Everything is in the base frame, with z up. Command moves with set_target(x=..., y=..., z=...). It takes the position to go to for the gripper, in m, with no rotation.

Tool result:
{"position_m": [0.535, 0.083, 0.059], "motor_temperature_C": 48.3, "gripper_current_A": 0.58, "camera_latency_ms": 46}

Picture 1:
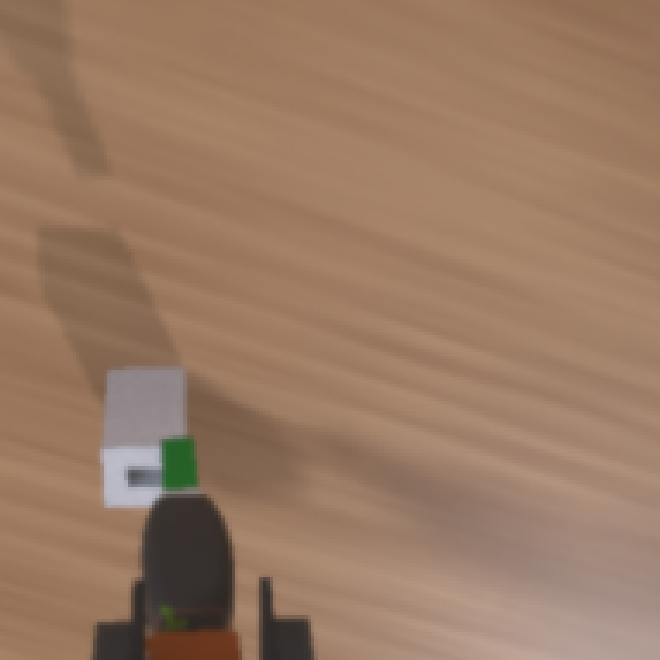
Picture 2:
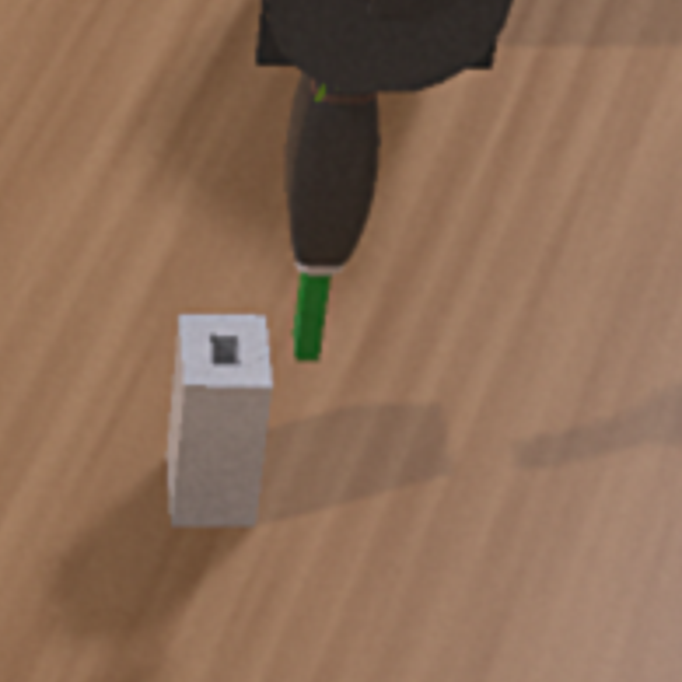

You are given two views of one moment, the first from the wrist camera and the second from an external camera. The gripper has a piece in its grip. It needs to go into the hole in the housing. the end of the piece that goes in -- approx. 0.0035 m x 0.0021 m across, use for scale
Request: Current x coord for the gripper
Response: 0.535 m

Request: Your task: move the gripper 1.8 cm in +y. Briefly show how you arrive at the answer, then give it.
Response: Now at [0.535, 0.083, 0.059]
Move by [0.000, 0.018, 0.000]
x: 0.535 + 0.000 = 0.535
y: 0.083 + 0.018 = 0.101
z: 0.059 + 0.000 = 0.059
=> set_target(x=0.535, y=0.101, z=0.059)
